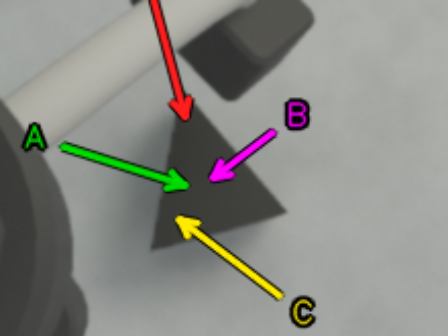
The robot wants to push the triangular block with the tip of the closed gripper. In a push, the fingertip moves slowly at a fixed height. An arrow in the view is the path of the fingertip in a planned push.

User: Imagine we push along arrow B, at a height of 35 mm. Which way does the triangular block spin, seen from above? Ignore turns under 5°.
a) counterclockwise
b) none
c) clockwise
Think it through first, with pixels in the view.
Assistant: The push goes from (272, 132) to (213, 178).
In the view, it goes mostly left.
The center of mass is at (203, 187). Projected to the push's height, it's at (206, 184).
The push's line passes through the center of mass.
Pushing left, through the center of mass, slides it with almost no turn.
Answer: b
